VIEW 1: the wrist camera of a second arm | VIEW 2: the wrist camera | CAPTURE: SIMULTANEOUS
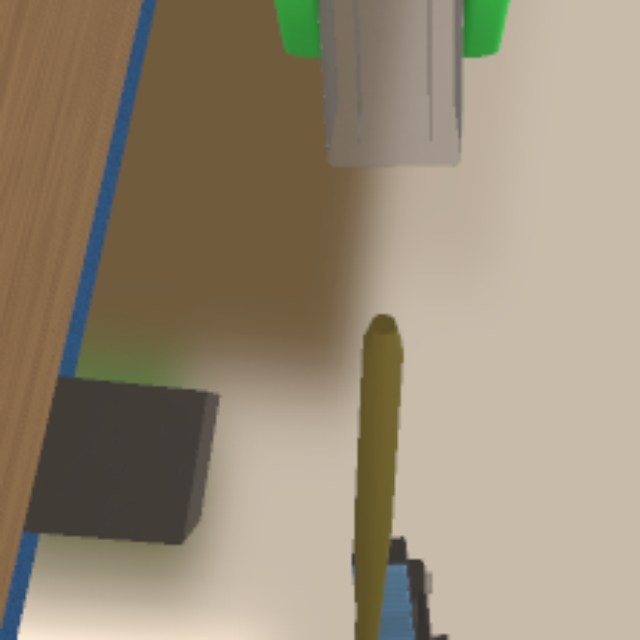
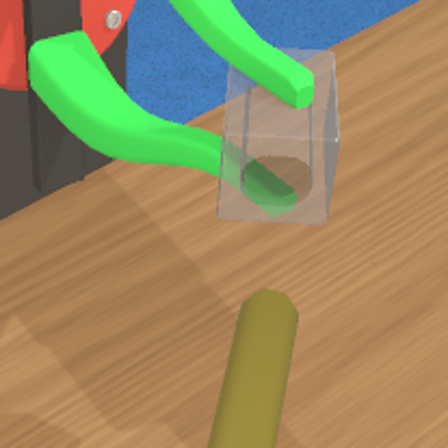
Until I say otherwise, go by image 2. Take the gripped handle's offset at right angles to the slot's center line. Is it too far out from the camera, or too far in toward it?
Too far out from the camera, 2.5 mm.
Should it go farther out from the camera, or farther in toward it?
Farther in toward the camera, 2.5 mm.
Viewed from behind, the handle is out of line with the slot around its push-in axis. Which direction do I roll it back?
Counterclockwise
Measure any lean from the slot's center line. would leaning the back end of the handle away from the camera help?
no
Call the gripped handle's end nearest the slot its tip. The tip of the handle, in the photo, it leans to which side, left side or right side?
right
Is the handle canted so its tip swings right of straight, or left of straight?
Right
